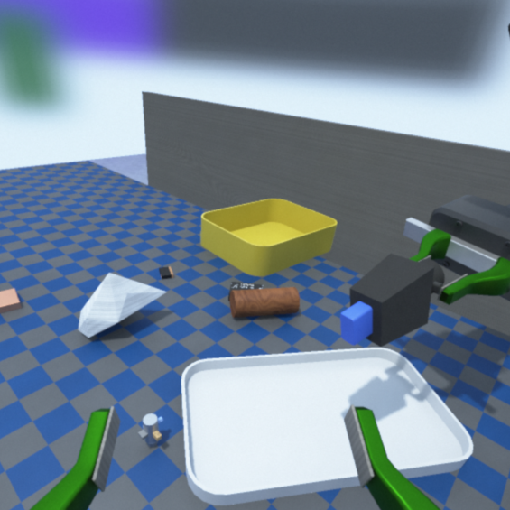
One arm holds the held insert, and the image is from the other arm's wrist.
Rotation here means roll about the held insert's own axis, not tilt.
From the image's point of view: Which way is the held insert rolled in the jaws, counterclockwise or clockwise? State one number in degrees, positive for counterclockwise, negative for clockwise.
9
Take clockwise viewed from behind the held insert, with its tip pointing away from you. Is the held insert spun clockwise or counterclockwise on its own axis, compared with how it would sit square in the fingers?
clockwise
